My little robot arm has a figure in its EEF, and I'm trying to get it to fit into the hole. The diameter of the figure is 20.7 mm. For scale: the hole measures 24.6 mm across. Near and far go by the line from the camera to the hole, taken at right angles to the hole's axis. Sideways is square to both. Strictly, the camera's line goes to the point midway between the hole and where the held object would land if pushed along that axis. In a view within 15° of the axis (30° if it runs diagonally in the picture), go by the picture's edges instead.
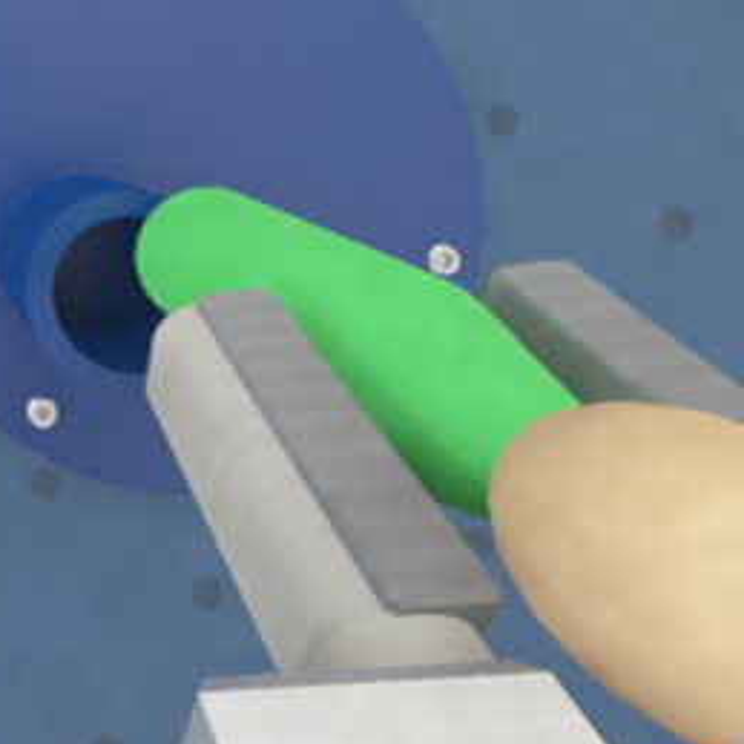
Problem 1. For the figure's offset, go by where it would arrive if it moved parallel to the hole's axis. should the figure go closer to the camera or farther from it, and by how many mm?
closer to the camera, 4 mm
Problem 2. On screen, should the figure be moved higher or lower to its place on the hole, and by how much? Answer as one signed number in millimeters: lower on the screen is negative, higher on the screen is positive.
-11 mm
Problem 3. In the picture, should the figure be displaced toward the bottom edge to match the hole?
Yes
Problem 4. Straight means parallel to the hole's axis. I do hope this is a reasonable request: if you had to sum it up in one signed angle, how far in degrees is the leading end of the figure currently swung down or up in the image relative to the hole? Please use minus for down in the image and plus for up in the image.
+4.6°
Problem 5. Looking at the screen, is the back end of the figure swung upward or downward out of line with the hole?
downward
